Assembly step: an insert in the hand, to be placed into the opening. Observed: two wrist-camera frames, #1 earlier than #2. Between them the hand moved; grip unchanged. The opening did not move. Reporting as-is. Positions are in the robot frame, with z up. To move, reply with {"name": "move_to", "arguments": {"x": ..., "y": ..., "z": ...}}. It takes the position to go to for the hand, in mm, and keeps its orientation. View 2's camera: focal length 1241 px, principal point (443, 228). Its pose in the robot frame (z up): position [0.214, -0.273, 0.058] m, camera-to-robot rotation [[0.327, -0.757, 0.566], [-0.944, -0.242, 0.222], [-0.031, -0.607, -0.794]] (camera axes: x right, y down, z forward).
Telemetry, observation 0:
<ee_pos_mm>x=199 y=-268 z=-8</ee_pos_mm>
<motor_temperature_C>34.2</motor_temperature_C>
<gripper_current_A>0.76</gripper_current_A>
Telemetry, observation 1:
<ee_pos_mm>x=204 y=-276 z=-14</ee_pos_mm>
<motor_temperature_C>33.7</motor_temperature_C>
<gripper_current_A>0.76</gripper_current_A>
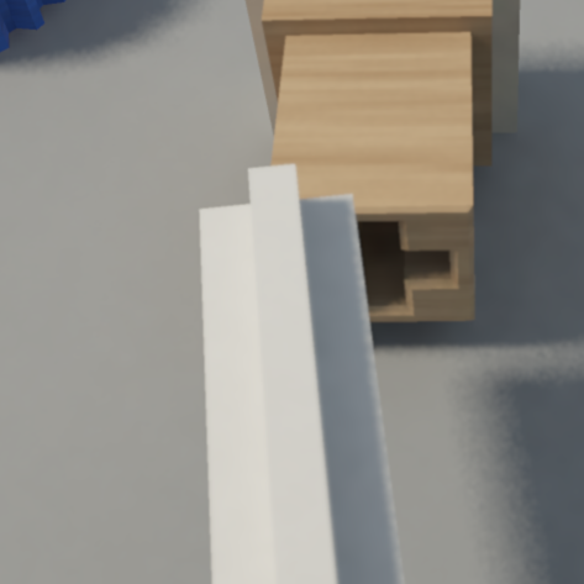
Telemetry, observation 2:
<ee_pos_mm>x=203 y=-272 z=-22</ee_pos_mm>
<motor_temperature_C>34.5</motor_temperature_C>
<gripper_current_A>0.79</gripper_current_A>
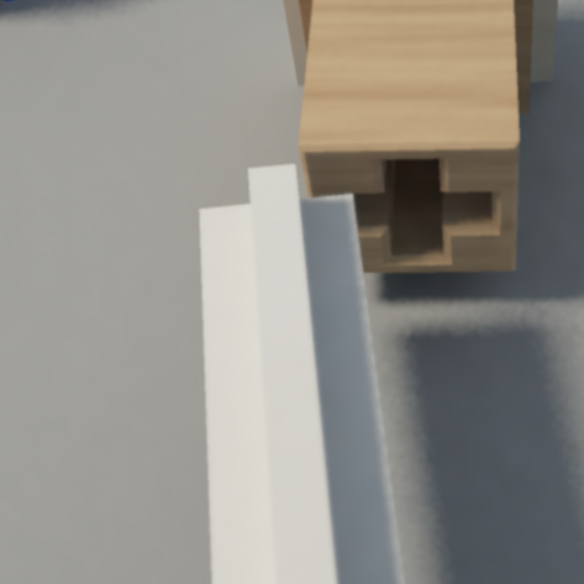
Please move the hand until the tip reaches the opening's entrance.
{"name": "move_to", "arguments": {"x": 209, "y": -281, "z": -25}}

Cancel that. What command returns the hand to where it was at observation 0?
{"name": "move_to", "arguments": {"x": 199, "y": -268, "z": -8}}

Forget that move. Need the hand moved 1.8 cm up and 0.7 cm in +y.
{"name": "move_to", "arguments": {"x": 203, "y": -265, "z": -4}}
